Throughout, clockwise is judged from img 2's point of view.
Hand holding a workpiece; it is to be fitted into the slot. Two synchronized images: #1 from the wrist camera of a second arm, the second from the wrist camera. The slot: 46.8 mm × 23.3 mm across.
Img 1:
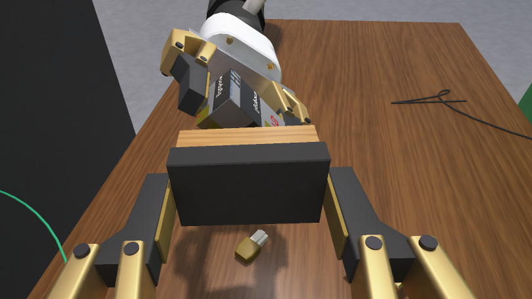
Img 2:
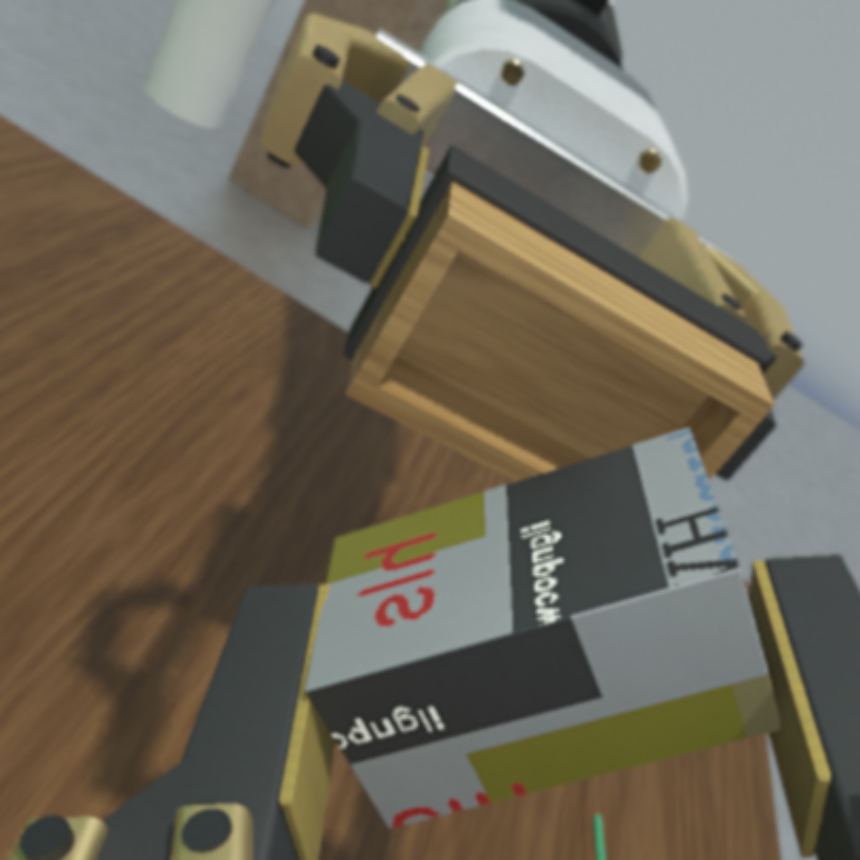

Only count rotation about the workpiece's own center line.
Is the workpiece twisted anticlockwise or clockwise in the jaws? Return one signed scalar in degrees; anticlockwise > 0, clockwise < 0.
+15.4
